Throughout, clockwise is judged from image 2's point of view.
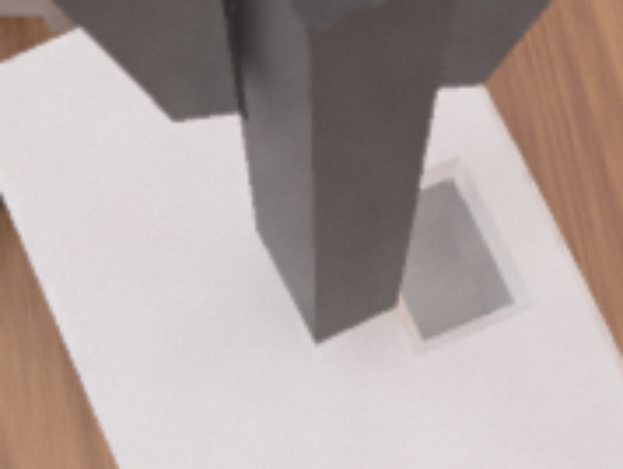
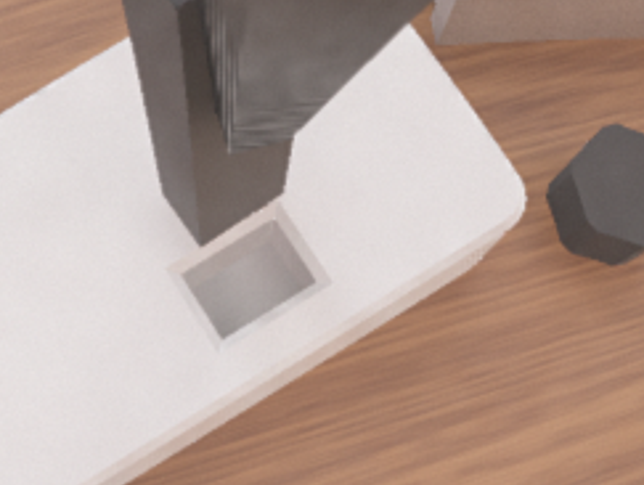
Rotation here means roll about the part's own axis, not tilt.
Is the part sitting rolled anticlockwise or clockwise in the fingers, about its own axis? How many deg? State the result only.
19 degrees anticlockwise
